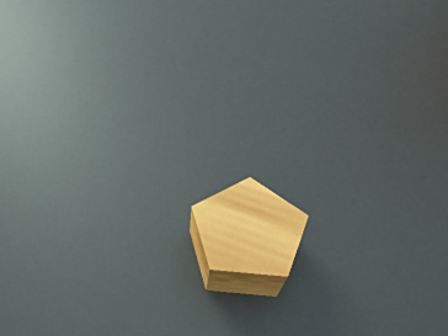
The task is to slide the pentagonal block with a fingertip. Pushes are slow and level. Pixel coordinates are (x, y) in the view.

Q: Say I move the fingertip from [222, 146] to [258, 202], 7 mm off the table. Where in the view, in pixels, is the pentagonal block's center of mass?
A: [245, 239]

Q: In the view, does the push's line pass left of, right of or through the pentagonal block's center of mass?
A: Right of it

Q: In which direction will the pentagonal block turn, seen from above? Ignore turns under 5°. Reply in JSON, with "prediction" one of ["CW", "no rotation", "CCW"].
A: {"prediction": "CW"}
